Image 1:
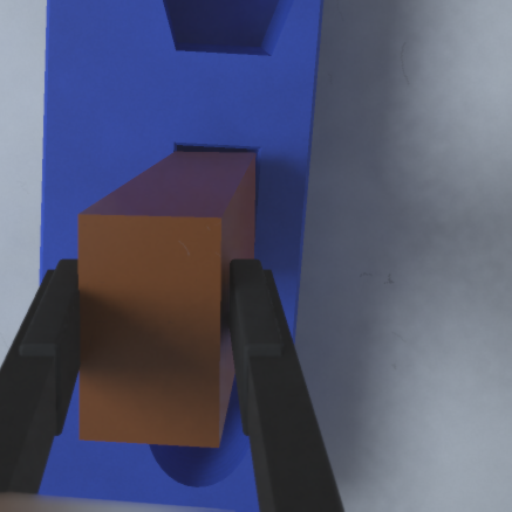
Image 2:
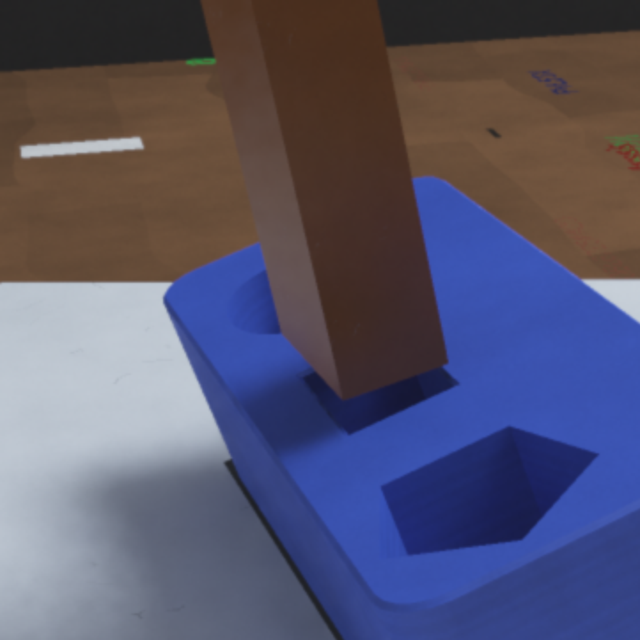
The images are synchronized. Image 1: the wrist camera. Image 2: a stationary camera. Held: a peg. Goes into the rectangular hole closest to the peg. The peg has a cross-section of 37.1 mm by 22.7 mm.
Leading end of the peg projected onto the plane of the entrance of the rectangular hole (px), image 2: (375, 379)
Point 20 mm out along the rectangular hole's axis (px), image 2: (341, 294)

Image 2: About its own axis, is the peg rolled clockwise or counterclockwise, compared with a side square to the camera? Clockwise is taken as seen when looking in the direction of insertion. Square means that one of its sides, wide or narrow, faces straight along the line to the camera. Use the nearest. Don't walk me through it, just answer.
Counterclockwise
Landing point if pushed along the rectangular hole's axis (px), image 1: (213, 211)
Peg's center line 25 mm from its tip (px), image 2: (338, 237)
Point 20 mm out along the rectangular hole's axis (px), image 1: (216, 229)
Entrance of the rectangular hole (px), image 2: (375, 379)
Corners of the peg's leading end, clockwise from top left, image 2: (281, 334), (381, 301), (449, 363), (343, 400)

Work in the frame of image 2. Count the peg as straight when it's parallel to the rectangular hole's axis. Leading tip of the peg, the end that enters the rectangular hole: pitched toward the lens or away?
Away

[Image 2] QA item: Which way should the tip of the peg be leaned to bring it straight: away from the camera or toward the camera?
The tip should be leaned 4° toward the camera.

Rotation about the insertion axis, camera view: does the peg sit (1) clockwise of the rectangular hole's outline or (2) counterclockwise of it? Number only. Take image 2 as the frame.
2
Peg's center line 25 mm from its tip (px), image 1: (205, 233)
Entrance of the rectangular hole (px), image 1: (213, 211)
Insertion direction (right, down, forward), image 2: [0.27, 0.85, 0.46]
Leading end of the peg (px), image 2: (363, 348)
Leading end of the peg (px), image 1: (214, 217)

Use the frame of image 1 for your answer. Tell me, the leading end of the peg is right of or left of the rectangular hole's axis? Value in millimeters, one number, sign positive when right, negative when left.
0.0
